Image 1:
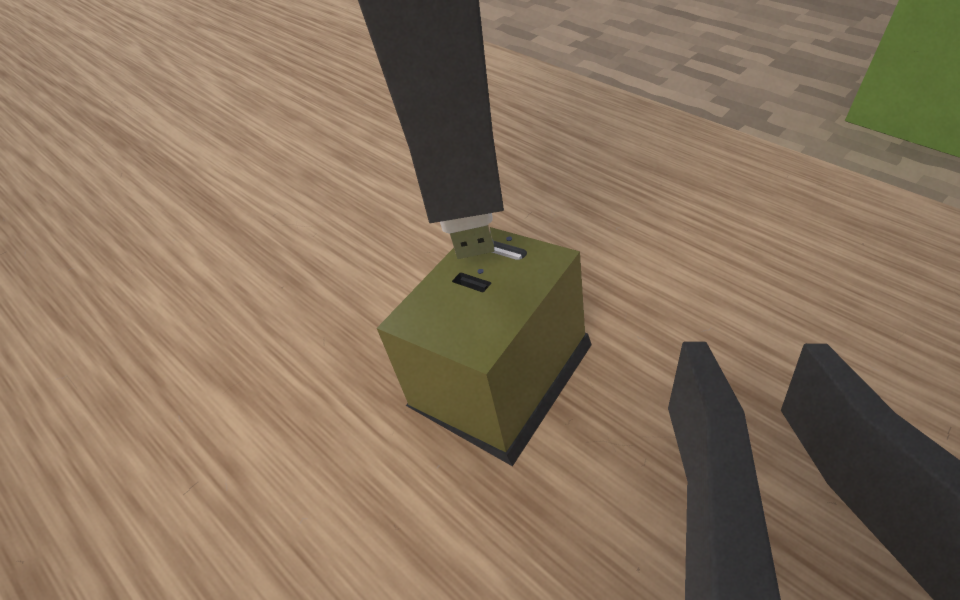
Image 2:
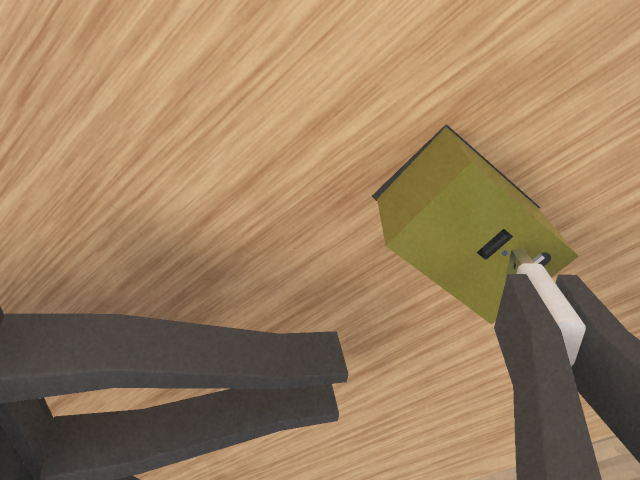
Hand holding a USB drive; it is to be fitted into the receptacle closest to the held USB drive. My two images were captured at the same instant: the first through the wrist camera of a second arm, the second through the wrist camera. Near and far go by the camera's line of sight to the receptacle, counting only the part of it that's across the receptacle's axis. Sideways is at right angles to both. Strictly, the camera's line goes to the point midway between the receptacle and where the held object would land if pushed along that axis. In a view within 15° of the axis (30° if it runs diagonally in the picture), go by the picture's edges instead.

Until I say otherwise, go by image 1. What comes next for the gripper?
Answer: Swing the USB drive's rear end 2.5 degrees right, pivoting on its tip. Twist it 38.1 degrees clockwise, as seen from its rear end. Shift the USB drive 3.5 mm left and 4.8 mm towards the camera. Then push it straight in.

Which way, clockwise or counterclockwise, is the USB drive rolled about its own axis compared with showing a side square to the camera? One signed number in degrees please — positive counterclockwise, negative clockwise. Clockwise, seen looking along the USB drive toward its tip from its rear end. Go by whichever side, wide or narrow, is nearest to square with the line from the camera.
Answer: -5.7
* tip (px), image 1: (475, 251)
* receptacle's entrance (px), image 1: (471, 282)
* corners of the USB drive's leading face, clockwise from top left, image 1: (456, 250), (493, 242), (495, 252), (457, 260)
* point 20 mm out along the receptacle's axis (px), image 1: (459, 232)
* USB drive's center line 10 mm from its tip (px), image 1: (468, 226)
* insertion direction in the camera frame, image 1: [0.16, 0.71, 0.68]
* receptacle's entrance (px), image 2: (494, 244)
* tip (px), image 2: (514, 264)
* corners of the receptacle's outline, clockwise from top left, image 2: (476, 252), (503, 228), (513, 236), (485, 260)
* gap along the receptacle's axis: 7.9 mm
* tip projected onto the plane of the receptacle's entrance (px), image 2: (507, 252)
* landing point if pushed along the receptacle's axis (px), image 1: (479, 270)

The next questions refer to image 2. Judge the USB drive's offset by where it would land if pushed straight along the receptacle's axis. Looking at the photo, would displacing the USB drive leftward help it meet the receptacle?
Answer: Yes

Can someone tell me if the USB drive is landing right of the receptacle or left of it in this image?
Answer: It's landing right of it.
